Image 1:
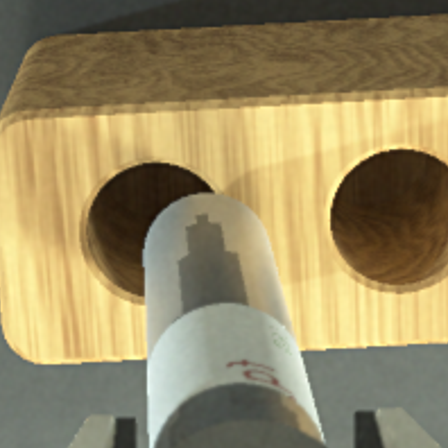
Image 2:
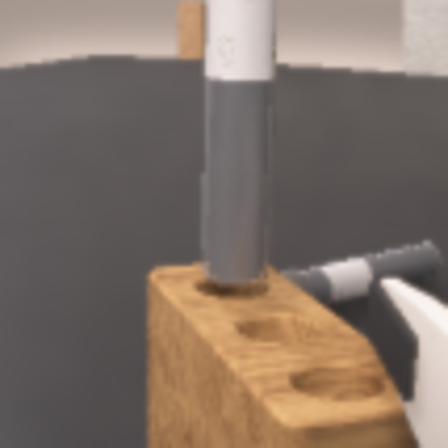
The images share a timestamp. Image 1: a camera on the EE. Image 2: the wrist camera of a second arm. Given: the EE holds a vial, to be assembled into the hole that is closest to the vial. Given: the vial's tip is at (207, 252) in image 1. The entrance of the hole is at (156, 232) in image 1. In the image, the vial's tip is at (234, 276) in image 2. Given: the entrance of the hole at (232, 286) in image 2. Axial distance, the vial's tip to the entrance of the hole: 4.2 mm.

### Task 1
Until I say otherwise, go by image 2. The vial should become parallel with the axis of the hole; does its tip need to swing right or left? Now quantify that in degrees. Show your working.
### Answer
Tip at (234, 276)
50 mm back along its center line: (240, 58)
If it were straight, that would be at (239, 57)
The difference has a component of 1.4 px right
At about 4.53 px/mm, that's 1.4 / 4.53 = 0.3 mm
Its tail end leans asin(0.3 / 50) = 0° that way
Answer: 0°

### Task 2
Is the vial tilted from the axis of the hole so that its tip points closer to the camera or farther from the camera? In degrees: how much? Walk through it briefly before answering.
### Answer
If it were straight, the vial would be seen about 73° from end-on
It's seen about 72° from end-on
Its tail end leans 73 - 72 = 1° closer to the camera, so its tip points farther from the camera
Answer: 1° farther

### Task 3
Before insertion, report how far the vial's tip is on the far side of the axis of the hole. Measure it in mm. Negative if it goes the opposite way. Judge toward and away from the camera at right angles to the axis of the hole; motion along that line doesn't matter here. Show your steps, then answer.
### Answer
Image 2: tip at (234, 276), hole at (232, 286)
Image 1: tip at (207, 252), hole at (156, 232)
Let g be the gap along the axis, d the offset away from image 2's camera, and s the offset to the right in image 2
s ≈ 0.5 mm
In image 2 it looks 2.1 mm out along the axis: 0.95 g + 0.3 d = 2.1
In image 1 it looks 6.1 mm across the axis (right is positive): -0.97 d + 0.25 s = 6.1
Solving: g = 4.2 mm, d = -6.2 mm
Answer: -6.2
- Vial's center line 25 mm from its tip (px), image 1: (216, 314)
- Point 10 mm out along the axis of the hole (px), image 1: (156, 254)
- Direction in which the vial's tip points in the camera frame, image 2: [0.00, 0.96, 0.29]
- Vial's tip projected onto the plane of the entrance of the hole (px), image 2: (234, 294)
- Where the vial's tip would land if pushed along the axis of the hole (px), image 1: (206, 243)
